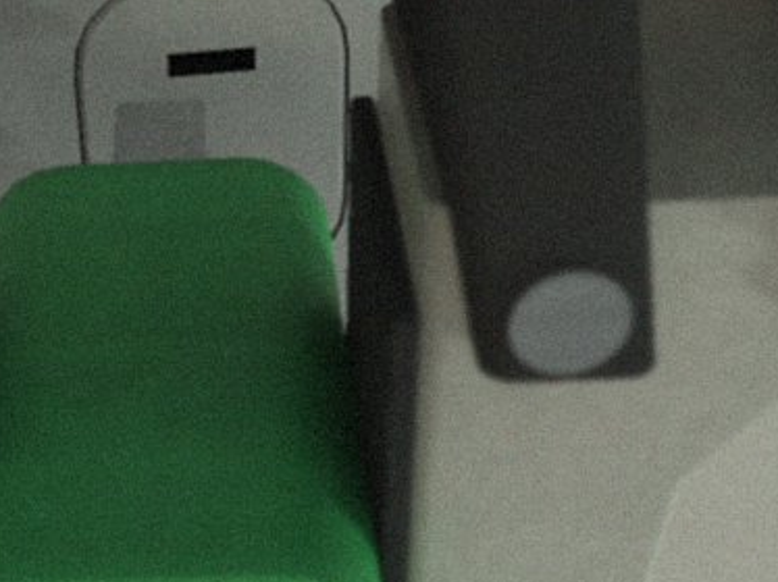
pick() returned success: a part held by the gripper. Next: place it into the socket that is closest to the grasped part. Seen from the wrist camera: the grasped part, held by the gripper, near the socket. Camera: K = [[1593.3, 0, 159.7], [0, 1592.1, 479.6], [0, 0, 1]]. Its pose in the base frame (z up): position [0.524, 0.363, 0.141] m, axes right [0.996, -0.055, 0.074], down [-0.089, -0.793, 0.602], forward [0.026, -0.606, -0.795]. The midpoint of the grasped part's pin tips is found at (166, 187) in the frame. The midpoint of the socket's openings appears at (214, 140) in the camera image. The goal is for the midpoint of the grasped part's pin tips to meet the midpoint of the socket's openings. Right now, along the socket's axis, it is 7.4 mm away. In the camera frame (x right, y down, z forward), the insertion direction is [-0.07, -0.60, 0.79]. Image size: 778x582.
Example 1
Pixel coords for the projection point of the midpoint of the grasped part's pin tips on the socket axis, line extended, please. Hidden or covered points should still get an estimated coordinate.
(225, 183)

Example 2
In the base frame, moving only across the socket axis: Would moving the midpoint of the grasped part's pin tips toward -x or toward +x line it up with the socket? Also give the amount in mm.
+x, 4.4 mm

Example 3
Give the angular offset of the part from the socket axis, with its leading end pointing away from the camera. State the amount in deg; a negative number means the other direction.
-1

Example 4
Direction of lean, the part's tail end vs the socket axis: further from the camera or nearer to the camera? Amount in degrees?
further, 1 degree

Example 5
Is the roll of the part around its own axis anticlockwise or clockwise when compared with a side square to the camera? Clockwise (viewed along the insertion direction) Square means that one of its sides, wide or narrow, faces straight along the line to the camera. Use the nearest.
anticlockwise

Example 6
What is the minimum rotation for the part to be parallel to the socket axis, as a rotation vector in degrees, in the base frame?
[-2, 5, 0]

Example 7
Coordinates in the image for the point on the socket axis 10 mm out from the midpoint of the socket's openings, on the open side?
(228, 199)

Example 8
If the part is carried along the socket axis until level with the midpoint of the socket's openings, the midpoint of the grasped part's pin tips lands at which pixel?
(158, 143)

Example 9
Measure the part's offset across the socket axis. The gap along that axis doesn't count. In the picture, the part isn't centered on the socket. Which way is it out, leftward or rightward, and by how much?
Leftward, 4.3 mm

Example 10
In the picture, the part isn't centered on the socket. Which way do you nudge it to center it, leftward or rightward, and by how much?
Rightward, 4.3 mm

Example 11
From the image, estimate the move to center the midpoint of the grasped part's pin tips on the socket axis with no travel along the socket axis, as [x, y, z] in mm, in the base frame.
[4.4, -0.1, 0.0]

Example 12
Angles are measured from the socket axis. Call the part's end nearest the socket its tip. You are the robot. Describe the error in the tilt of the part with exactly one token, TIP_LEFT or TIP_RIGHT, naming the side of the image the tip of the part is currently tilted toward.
TIP_RIGHT

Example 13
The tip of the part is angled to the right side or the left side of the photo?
It is angled to the right side.

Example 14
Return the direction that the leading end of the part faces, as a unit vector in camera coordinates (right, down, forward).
[0.01, -0.63, 0.78]

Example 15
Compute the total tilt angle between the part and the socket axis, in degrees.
5 degrees
